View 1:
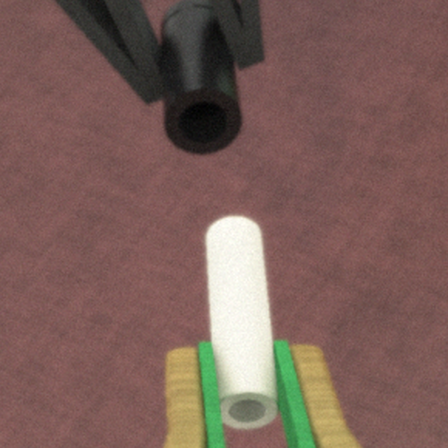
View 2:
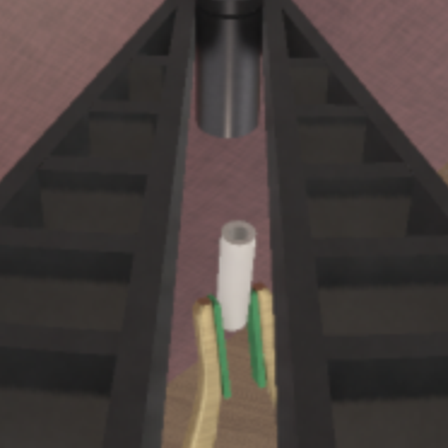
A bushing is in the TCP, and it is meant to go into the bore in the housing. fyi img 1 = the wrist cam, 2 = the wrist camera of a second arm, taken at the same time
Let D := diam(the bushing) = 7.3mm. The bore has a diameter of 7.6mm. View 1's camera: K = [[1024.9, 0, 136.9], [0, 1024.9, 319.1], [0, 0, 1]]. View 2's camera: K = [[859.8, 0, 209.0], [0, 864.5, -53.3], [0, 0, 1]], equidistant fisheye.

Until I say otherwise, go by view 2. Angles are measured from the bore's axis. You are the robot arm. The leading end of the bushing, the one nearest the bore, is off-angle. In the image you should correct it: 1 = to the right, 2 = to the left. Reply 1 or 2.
2

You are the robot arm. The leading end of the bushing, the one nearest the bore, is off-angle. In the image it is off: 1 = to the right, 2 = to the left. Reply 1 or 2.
1

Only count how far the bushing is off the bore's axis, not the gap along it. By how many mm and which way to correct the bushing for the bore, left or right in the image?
3 mm left

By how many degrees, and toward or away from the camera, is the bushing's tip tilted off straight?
2.3 degrees, toward the camera.
